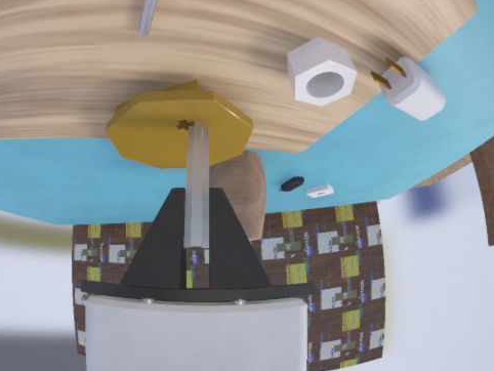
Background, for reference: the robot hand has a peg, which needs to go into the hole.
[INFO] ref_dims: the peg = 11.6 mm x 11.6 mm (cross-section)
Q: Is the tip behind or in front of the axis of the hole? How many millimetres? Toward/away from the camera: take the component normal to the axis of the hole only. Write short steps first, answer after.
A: Tip at (198,128), hole at (185,125)
Gap along the axis ≈ 2.8 mm
Pushed straight in, it lands at (198,124)
Its miss has a component of 0.9 px toward the viewer
Scale that way ≈ 0.89 px/mm
Offset = 0.9 / 0.89 = 1.0 mm
=> in front, 1.0 mm
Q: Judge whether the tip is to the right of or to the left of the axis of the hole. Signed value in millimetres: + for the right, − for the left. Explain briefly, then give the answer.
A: Tip at (198,128), hole at (185,125)
Gap along the axis ≈ 2.8 mm
Pushed straight in, it lands at (198,124)
Its miss has a component of 12.9 px to the right
Scale that way ≈ 1.68 px/mm
Offset = 12.9 / 1.68 = 7.7 mm
=> 7.7
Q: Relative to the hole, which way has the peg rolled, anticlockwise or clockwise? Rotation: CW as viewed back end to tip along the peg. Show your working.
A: Across its tip, its midline runs from (188,128) to (208,128)
Matched to the hole, that would run from (189,130) to (208,126)
So it's rolled about 19° clockwise
=> clockwise
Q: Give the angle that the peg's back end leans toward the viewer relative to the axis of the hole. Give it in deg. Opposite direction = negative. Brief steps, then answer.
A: If it were straight, the peg would be seen about 59° from end-on
It's seen about 52° from end-on
Its back end leans 59 - 52 = 7° toward the viewer, so its tip points away from the viewer
=> 7
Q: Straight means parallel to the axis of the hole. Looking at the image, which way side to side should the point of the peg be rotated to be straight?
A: Left
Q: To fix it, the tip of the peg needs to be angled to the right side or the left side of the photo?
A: It needs to be angled to the left side.
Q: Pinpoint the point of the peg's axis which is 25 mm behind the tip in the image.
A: (198,165)
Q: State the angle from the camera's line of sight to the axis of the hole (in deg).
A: 58°
